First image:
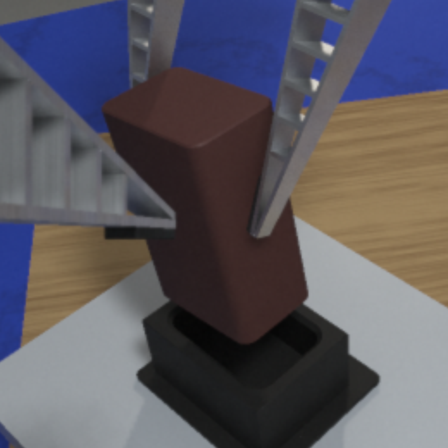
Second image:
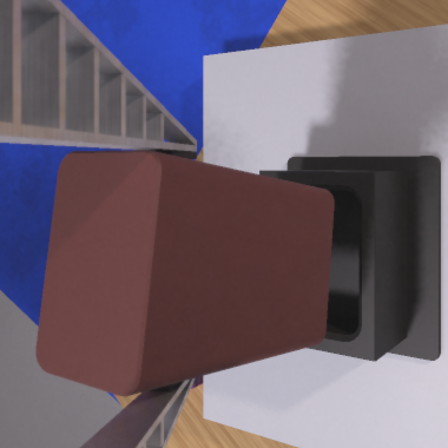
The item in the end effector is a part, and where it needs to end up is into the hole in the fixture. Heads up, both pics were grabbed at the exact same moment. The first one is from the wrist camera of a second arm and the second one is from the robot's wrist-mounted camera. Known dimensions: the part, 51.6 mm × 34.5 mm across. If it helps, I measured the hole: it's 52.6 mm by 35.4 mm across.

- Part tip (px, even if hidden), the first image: [234, 294]
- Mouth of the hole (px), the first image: [243, 326]
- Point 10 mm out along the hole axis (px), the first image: [241, 309]
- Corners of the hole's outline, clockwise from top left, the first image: [166, 318], [231, 271], [323, 334], [257, 390]
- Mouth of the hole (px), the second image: [313, 260]
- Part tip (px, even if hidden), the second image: [286, 262]
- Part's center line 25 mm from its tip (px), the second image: [244, 262]
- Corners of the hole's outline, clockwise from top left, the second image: [273, 188], [356, 191], [356, 338], [273, 323]
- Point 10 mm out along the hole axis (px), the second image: [299, 264]
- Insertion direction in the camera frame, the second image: [0.52, 0.00, 0.85]
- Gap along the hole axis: 17.7 mm
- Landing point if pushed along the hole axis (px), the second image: [311, 255]
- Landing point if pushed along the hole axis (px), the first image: [239, 325]

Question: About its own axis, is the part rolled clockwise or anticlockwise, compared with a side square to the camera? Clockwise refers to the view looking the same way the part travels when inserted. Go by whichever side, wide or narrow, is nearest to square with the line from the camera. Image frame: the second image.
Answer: Clockwise

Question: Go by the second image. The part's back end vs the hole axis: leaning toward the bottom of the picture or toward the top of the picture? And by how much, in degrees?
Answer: Up, 8 deg

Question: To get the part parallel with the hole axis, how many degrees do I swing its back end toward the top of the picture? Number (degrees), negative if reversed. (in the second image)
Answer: -8

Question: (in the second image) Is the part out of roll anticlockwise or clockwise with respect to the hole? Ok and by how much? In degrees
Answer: 0 deg

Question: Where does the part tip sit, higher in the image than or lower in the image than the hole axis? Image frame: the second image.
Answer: Higher

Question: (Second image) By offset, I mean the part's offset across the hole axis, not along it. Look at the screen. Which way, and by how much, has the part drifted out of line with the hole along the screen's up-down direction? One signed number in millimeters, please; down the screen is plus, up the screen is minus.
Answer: -2.0 mm

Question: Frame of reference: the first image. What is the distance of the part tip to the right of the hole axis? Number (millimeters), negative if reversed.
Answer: -1.7
